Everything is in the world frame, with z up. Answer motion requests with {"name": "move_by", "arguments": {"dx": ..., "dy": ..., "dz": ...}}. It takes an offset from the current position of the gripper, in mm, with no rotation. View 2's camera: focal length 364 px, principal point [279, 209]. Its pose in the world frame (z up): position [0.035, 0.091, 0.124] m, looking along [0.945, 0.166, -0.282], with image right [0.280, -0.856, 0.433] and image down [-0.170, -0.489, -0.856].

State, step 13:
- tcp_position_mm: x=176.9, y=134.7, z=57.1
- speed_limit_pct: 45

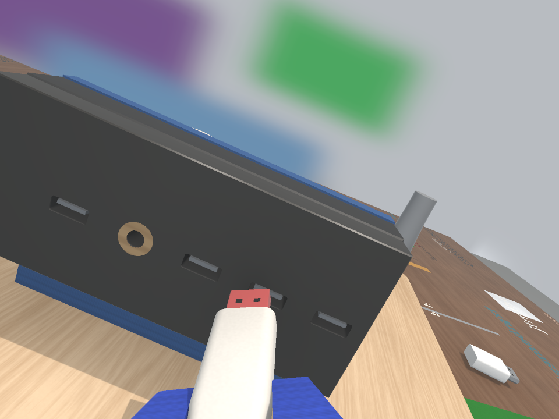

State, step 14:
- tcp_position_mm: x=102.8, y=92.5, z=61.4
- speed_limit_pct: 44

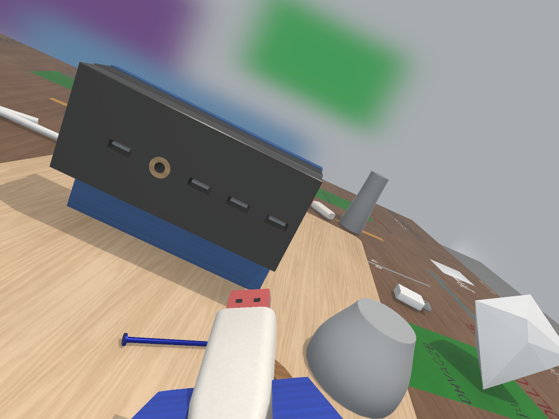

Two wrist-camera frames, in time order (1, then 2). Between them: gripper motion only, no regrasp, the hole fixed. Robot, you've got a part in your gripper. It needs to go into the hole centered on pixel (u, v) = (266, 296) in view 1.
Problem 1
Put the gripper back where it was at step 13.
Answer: {"name": "move_by", "arguments": {"dx": 74.1, "dy": 42.2, "dz": -4.3}}
